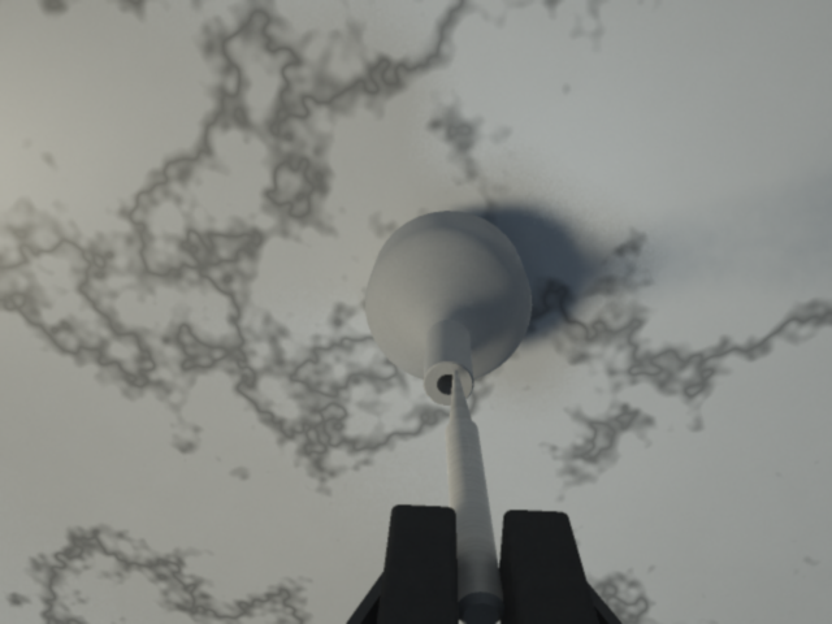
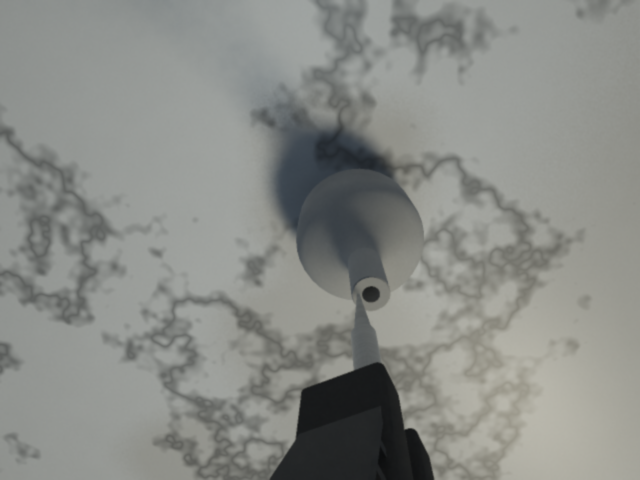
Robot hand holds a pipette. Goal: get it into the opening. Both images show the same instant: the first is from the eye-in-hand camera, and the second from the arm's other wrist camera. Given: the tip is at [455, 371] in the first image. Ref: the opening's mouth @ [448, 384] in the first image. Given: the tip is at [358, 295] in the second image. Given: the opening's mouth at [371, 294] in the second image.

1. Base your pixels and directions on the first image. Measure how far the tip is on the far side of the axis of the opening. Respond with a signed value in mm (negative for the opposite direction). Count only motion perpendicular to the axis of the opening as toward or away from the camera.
-3.6
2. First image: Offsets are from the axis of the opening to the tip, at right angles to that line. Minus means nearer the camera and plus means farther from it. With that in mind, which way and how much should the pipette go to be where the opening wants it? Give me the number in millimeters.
+3.6 mm
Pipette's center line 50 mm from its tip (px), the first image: [470, 514]
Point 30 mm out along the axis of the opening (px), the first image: [448, 458]
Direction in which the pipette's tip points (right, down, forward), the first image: [0.01, -0.38, 0.92]
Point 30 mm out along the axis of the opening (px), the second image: [381, 346]
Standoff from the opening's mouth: 0.2 mm
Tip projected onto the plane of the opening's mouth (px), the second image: [358, 294]
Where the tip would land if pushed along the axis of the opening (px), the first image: [455, 371]
